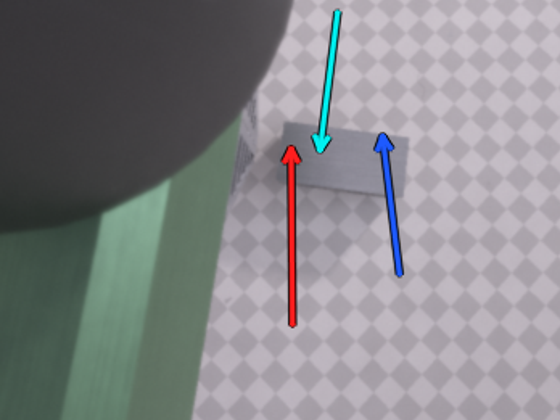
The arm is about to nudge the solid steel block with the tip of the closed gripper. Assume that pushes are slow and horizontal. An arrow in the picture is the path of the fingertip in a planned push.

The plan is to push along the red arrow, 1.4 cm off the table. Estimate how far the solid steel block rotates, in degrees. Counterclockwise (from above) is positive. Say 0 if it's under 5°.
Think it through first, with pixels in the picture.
The push goes from [292, 324] to [291, 148].
In the picture, it goes mostly up.
The center of mass is at [340, 161].
The push's line passes left of the center of mass.
Pushing up, left of the center of mass, turns it clockwise.
Answer: -39
